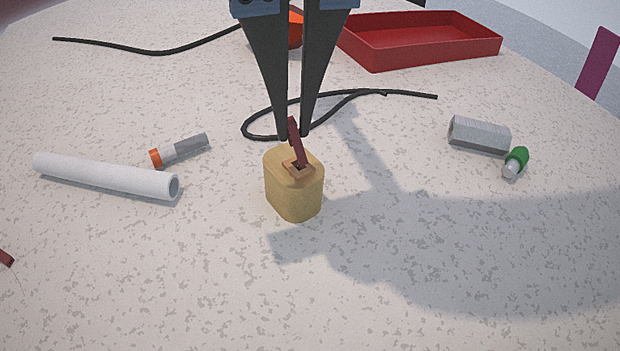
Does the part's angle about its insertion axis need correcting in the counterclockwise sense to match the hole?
Yes.
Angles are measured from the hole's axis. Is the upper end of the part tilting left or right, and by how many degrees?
Left, 16 degrees
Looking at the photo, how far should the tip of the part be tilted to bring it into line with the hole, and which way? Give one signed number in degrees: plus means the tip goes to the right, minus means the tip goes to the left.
-16°
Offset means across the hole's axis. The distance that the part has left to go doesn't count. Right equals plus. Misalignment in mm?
2 mm
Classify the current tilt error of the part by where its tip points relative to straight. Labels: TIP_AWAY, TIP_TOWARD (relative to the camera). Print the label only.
TIP_TOWARD
